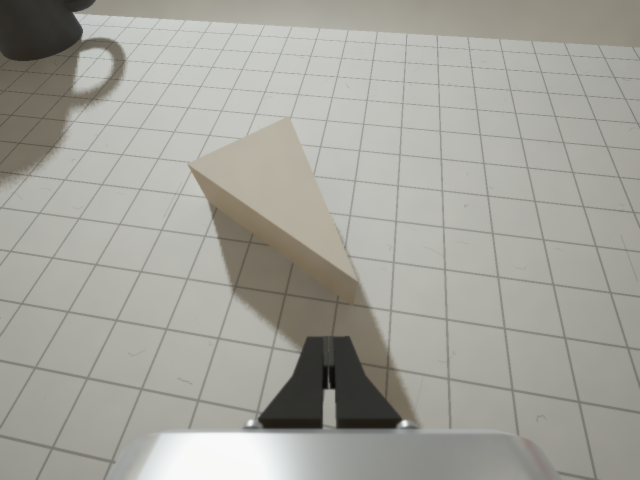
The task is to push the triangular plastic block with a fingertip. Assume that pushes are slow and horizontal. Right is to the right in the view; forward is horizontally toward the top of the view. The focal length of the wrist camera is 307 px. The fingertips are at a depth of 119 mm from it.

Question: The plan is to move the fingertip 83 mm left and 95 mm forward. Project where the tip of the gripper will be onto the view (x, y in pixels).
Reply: (174, 167)

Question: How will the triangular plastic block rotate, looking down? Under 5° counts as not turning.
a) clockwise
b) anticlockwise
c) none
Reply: c

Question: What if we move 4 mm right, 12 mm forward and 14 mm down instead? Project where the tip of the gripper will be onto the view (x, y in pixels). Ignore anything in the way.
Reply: (337, 325)

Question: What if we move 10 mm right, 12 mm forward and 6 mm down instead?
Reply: (352, 319)

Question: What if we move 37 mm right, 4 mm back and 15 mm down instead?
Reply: (416, 364)

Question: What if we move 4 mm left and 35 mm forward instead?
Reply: (317, 265)
